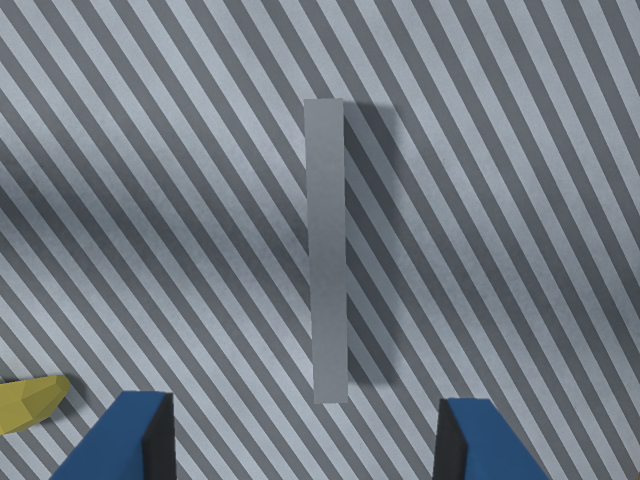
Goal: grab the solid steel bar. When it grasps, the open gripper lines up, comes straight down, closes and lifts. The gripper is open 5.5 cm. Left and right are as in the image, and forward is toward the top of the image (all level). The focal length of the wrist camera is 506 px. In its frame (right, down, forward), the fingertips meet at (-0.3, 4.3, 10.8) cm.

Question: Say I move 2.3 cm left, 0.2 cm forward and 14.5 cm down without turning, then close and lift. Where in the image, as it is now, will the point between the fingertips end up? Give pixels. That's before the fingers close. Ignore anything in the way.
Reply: (264, 254)

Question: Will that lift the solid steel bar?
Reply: No

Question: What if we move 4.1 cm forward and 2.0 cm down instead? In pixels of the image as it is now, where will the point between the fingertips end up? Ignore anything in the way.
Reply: (306, 234)

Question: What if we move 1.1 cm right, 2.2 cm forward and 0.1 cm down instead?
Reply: (357, 346)

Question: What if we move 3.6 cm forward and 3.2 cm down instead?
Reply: (307, 244)

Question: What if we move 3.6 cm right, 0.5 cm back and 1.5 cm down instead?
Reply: (453, 423)
